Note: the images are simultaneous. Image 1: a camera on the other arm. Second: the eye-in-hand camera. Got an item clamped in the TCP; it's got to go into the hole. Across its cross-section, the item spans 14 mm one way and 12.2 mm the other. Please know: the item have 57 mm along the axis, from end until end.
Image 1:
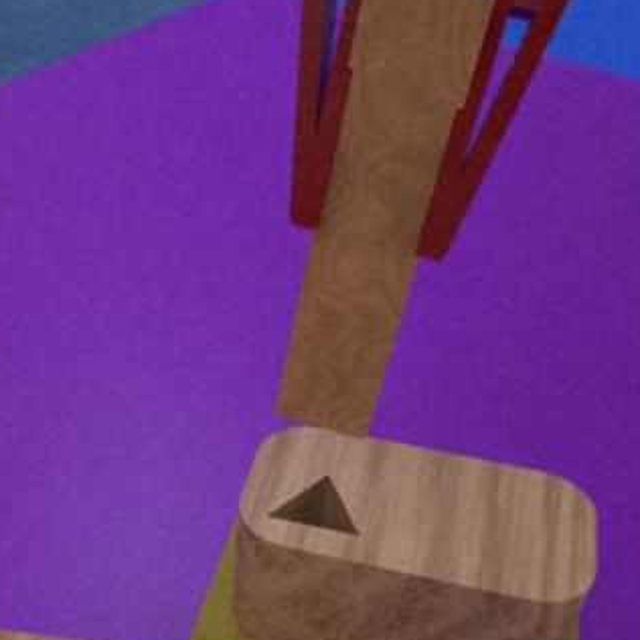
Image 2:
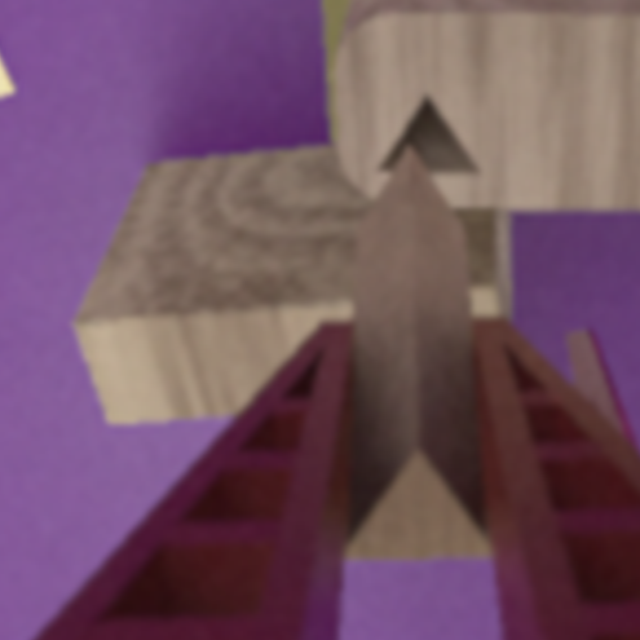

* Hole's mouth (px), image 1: (318, 508)
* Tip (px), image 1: (324, 414)
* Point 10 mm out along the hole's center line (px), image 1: (325, 459)
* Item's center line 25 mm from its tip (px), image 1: (365, 254)
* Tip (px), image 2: (410, 200)
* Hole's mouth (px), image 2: (428, 147)
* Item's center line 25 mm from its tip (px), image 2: (413, 312)
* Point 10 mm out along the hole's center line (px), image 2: (424, 186)
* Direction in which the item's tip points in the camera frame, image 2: [-0.03, -0.39, 0.92]
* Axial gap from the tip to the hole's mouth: 17 mm
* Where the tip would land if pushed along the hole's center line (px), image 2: (418, 133)
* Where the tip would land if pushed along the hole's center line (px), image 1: (312, 497)
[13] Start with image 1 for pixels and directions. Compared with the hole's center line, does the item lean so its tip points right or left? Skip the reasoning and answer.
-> Left
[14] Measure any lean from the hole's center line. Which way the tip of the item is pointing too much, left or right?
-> It points too much to the left.
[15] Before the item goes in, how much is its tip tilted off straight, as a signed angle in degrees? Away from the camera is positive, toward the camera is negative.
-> -5°
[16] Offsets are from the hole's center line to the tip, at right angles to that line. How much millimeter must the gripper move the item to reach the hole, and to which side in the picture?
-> 1 mm to the right
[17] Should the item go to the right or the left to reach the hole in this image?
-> The right
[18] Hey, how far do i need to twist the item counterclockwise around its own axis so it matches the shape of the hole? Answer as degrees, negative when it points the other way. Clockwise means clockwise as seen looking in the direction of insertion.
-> 1
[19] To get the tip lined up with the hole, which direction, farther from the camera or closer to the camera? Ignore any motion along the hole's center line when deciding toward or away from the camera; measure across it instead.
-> Closer
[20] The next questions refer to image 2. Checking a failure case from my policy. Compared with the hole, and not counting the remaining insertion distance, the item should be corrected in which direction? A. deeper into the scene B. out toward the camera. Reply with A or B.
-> A
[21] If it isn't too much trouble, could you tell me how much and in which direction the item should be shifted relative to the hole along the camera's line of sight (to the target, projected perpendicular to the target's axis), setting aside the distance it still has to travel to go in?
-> 2 mm away from the camera
